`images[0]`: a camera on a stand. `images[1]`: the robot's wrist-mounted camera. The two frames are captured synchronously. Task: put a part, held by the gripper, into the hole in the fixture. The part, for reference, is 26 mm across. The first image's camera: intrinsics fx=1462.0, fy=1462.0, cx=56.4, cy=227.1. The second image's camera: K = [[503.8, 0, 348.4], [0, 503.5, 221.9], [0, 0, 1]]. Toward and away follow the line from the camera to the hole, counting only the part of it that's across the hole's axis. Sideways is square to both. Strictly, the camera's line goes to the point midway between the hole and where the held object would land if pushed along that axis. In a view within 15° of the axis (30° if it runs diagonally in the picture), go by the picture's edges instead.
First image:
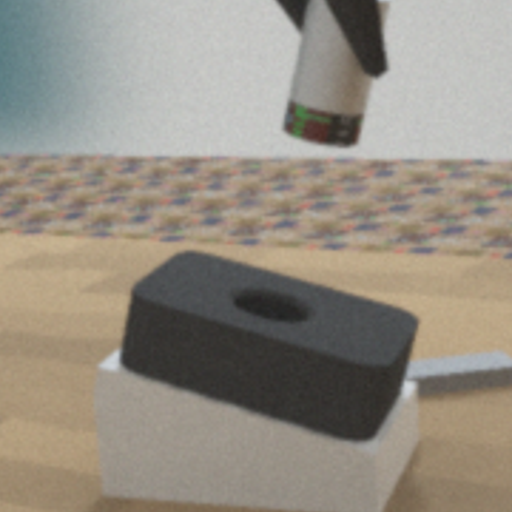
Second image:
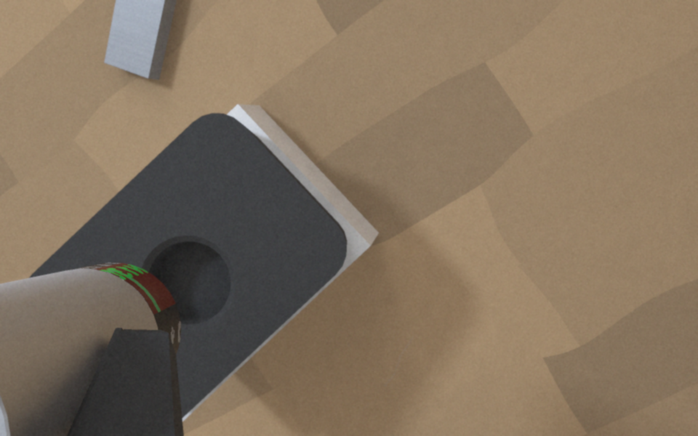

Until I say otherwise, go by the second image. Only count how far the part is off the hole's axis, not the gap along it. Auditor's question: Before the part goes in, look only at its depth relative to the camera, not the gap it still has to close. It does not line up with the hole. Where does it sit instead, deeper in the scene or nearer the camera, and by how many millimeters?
Nearer the camera, 6.2 mm
